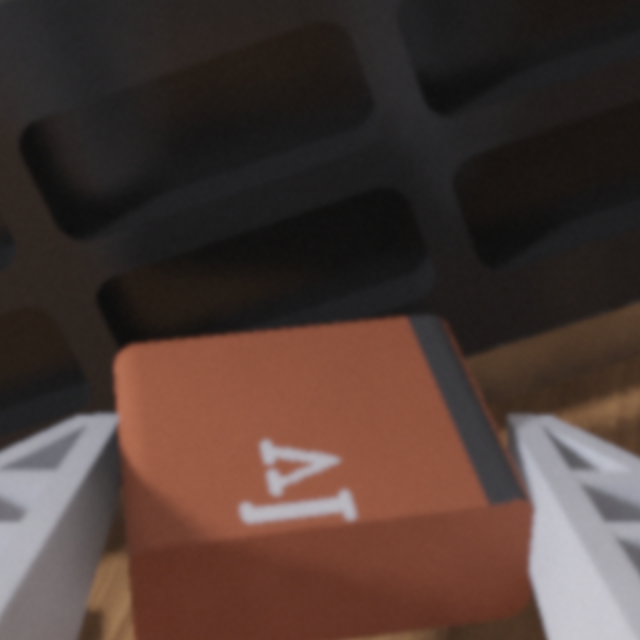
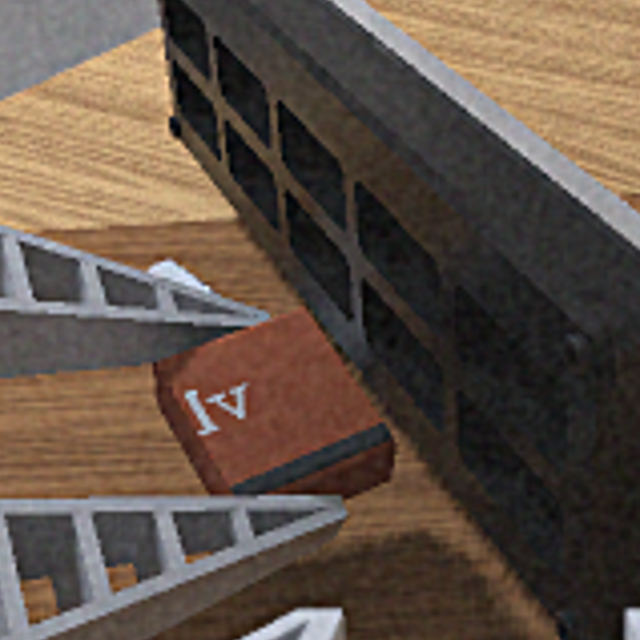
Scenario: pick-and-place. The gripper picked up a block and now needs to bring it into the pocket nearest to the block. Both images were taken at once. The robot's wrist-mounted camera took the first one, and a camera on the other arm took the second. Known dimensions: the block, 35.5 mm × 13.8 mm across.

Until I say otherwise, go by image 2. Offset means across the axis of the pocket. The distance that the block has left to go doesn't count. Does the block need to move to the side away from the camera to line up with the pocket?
No
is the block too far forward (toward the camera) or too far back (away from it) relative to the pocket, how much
too far back, 3.1 mm
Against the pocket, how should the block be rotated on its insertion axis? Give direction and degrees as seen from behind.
Anticlockwise 19.1°
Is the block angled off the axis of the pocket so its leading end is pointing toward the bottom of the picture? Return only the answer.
no
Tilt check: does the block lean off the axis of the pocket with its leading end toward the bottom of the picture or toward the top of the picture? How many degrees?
6.0° up
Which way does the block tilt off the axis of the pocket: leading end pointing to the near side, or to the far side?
far side
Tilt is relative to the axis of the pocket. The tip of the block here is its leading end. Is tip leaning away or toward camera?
away
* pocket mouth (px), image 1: [266, 288]
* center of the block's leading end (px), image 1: [285, 382]
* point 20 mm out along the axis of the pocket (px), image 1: [271, 394]
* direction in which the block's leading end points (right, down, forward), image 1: [-0.18, -0.44, 0.88]
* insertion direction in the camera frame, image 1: [-0.06, -0.43, 0.90]
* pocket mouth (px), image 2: [400, 353]
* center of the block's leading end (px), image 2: [346, 392]
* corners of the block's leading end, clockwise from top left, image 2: [301, 301], [397, 441], [391, 485], [299, 348]
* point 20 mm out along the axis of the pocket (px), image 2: [298, 381]
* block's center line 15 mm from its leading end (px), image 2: [271, 422]
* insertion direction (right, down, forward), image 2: [0.89, -0.25, 0.38]
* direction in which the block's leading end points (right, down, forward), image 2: [0.84, -0.34, 0.43]
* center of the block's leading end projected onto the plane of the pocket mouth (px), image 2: [401, 376]
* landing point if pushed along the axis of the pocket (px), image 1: [281, 325]
